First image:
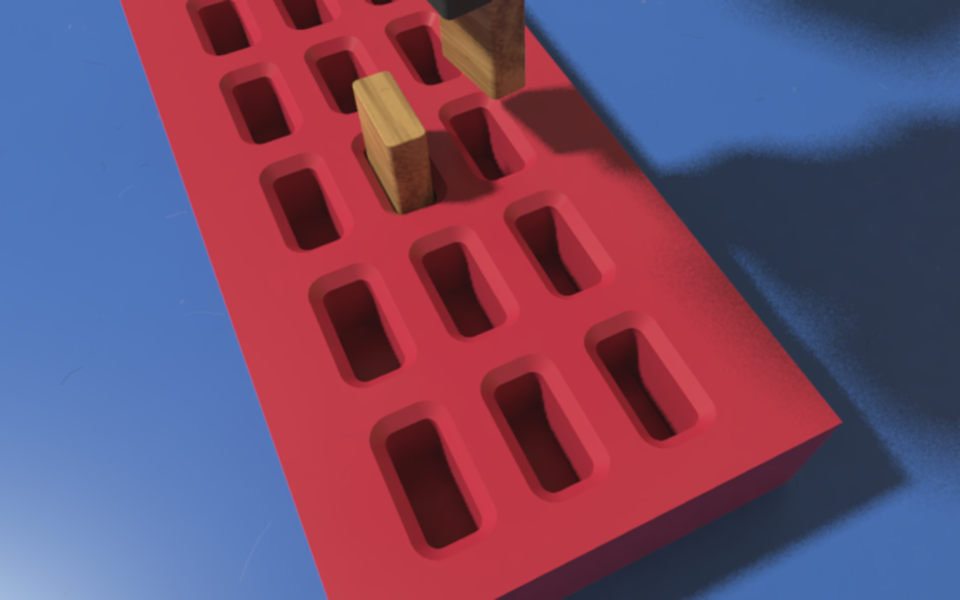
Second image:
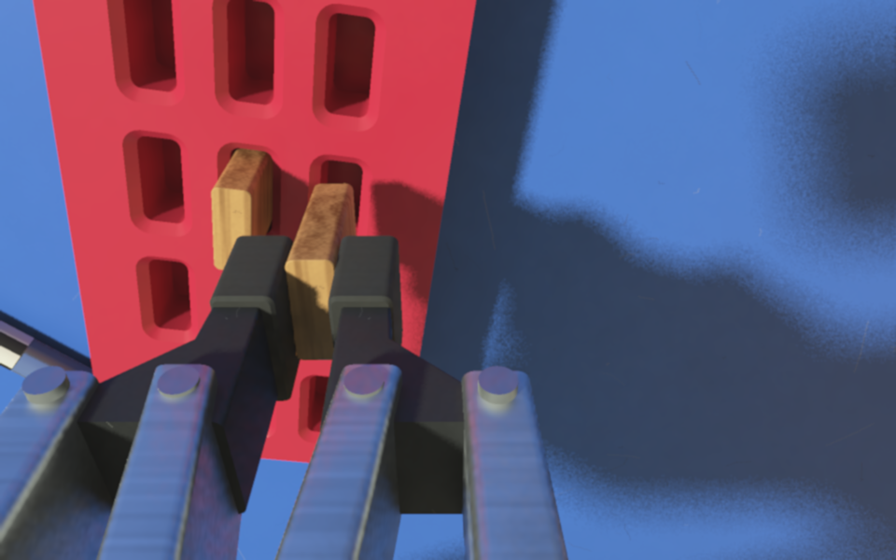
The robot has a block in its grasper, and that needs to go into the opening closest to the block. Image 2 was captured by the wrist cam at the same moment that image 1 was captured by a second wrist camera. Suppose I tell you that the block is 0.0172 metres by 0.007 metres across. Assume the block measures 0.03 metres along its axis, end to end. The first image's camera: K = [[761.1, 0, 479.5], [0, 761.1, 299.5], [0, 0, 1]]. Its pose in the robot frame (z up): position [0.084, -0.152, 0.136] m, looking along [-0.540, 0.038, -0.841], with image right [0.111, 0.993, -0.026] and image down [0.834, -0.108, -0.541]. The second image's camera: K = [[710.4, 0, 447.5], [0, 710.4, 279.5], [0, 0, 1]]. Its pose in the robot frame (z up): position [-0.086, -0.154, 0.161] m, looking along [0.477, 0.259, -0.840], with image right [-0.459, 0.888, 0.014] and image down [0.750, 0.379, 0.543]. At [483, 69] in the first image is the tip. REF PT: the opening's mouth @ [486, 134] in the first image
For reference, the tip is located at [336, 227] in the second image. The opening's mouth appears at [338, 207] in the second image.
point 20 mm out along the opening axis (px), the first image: [483, 46]
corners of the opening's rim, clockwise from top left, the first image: [445, 110], [484, 96], [529, 160], [487, 175]
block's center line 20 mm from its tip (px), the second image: [323, 279]
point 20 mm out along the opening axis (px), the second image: [325, 259]
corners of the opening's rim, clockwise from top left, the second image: [319, 162], [362, 168], [355, 249], [315, 244]
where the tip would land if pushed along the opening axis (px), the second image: [344, 196]
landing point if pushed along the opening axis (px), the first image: [484, 123]

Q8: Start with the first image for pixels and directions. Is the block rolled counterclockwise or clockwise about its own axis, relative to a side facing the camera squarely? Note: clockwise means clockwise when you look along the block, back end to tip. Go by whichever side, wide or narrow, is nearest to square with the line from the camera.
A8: counterclockwise

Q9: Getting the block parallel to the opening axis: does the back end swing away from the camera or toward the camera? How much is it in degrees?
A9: toward, 4 deg

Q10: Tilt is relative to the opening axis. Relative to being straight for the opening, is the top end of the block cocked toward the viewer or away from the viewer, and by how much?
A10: Away from the viewer, 4°

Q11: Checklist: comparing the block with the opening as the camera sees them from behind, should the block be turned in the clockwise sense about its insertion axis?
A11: Yes

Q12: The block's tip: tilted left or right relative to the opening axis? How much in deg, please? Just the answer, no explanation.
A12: right, 2 deg

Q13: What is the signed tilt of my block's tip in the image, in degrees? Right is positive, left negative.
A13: 2°

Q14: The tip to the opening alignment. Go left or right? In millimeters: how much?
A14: right, 0.2 mm

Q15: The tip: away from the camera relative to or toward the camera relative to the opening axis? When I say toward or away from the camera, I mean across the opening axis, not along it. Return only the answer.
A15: away

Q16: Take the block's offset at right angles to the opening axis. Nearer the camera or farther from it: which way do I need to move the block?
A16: Nearer the camera.
